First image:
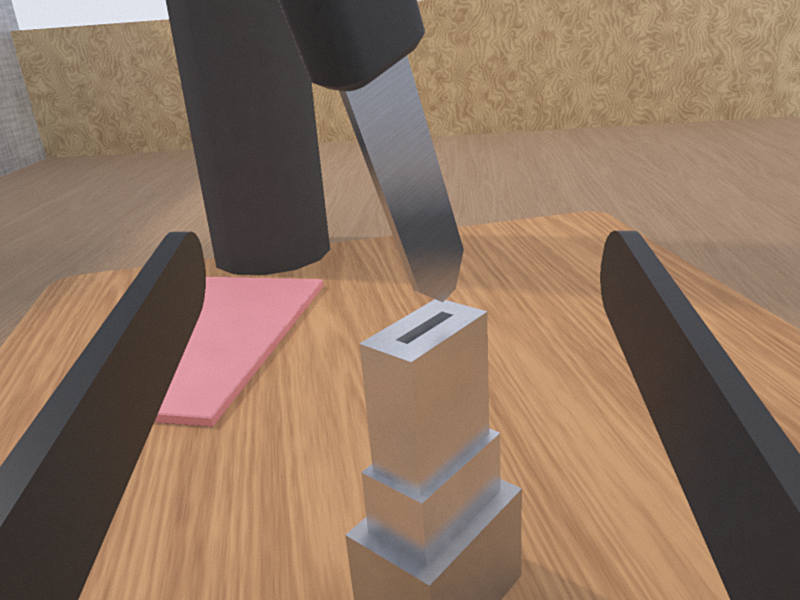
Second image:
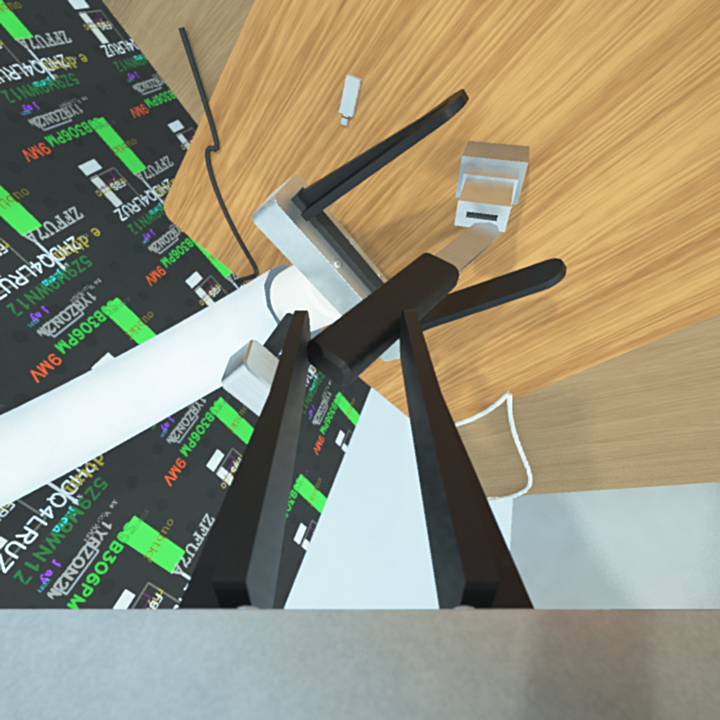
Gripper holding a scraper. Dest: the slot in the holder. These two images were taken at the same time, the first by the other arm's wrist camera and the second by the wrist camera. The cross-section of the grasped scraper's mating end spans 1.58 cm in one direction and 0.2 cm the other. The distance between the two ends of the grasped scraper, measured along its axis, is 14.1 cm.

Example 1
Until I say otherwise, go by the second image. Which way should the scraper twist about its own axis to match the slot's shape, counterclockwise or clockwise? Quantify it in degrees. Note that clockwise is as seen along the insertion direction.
Counterclockwise, 6°
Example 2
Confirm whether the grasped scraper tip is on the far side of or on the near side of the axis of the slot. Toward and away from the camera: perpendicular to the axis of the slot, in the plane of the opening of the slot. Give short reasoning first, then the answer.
The second image: leading end at (493, 224), slot at (481, 216)
The first image: leading end at (447, 295), slot at (425, 327)
Let g be the gap along the axis, d the offset away from the second image's camera, and s the offset to the right in the second image
s ≈ 7.1 mm
In the second image it looks 3.4 mm out along the axis: 0.41 g + 0.91 d - 0.03 s = 3.4
In the first image it looks 7.1 mm out along the axis: 0.89 g - 0.28 d + 0.35 s = 7.1
Solving: g = 5.6 mm, d = 1.4 mm
Answer: Far side
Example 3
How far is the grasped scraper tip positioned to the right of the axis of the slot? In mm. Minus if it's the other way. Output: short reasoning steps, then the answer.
Leading end at (493, 224), slot at (481, 216)
Gap along the axis ≈ 5.6 mm
Pushed straight in, it lands at (494, 220)
Its miss has a component of 13.0 px right
Scale that way ≈ 1.81 px/mm
Offset = 13.0 / 1.81 = 7.2 mm
Answer: 7.2
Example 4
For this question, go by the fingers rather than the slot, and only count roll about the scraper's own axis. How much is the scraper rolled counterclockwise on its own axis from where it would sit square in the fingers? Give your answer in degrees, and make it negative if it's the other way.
-5
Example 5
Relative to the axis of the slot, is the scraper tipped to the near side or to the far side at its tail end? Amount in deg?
Far side, 1°
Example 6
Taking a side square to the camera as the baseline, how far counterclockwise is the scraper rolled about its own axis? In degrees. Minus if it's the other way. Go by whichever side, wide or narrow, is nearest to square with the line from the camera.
29
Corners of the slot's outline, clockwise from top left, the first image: (395, 340), (441, 311), (454, 314), (407, 344)
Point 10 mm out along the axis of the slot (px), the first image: (423, 287)
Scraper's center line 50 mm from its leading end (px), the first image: (383, 101)
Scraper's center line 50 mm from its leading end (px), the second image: (447, 262)
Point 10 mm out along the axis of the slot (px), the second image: (479, 224)
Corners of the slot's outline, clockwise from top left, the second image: (466, 211), (498, 215), (496, 221), (465, 217)
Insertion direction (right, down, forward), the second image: [0.31, -0.65, 0.69]
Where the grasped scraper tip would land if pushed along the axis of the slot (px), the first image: (448, 316)
